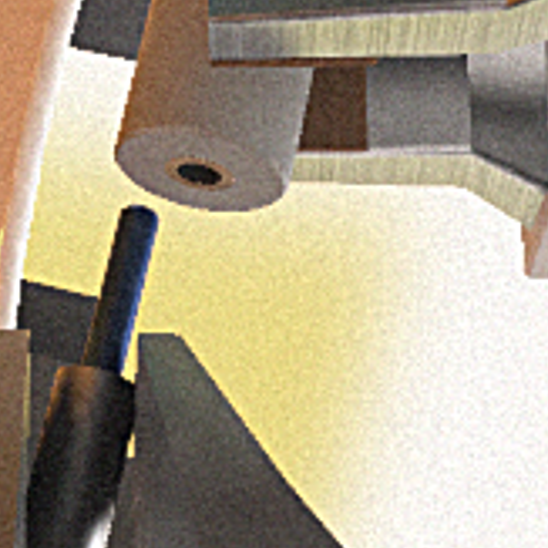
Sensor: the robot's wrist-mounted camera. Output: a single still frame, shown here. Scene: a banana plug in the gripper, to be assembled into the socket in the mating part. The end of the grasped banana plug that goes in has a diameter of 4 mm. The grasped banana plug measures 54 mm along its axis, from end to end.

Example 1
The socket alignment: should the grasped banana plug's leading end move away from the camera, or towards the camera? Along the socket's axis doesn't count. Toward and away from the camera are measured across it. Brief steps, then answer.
Tip at [141, 210], socket at [199, 173]
Gap along the axis ≈ 1.7 mm
Pushed straight in, it lands at [145, 194]
Its miss has a component of 32.5 px away from the camera
Scale that way ≈ 4.43 px/mm
Offset = 32.5 / 4.43 = 7.3 mm
Answer: Towards
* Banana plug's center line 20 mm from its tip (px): [94, 401]
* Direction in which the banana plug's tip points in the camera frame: [0.26, -0.90, 0.33]
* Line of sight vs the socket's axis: 64°
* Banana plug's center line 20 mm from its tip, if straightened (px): [95, 399]
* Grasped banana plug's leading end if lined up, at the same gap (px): [195, 189]
